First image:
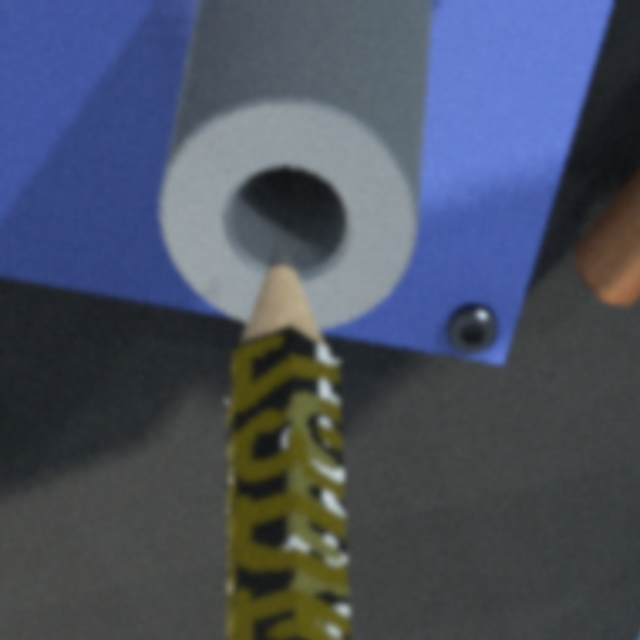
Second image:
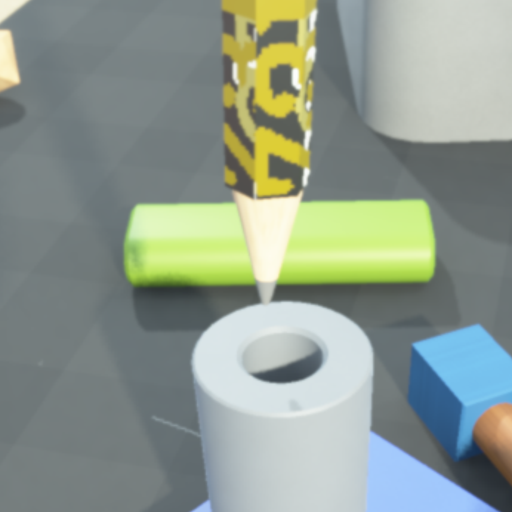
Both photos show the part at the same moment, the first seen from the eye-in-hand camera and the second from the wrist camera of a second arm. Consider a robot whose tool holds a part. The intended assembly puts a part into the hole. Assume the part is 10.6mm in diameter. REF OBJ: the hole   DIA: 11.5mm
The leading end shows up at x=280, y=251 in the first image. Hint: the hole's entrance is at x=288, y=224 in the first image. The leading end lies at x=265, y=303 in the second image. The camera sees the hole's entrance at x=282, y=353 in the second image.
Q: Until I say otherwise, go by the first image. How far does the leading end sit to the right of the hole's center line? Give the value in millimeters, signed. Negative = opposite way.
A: -0.4
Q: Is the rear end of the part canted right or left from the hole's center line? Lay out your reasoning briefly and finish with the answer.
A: Leading end at x=280, y=251
30 mm back along its center line: x=284, y=474
If it were straight, that would be at x=251, y=473
The difference has a component of 32.6 px right
At about 11.7 px/mm, that's 32.6 / 11.7 = 2.8 mm
Its rear end leans asin(2.8 / 30) = 5° that way, so its leading end points left
So: right
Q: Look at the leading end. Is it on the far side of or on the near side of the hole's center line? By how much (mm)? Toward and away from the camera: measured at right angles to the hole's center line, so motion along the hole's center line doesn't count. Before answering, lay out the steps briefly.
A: The first image: leading end at x=280, y=251, hole at x=288, y=224
The second image: leading end at x=265, y=303, hole at x=282, y=353
Let g be the gap along the axis, d the offset away from the first image's camera, and s the offset to the right in the first image
s ≈ -0.4 mm
In the first image it looks 2.4 mm out along the axis: 0.58 g + 0.82 d = 2.4
In the second image it looks 6.9 mm out along the axis: 0.78 g - 0.45 d + 0.44 s = 6.9
Solving: g = 7.6 mm, d = -2.5 mm
So: 2.5 mm to the near side
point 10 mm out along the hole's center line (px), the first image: x=279, y=290
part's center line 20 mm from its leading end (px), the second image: x=267, y=161
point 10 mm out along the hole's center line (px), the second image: x=279, y=294
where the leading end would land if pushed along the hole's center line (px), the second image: x=268, y=347
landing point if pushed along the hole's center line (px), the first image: x=287, y=201
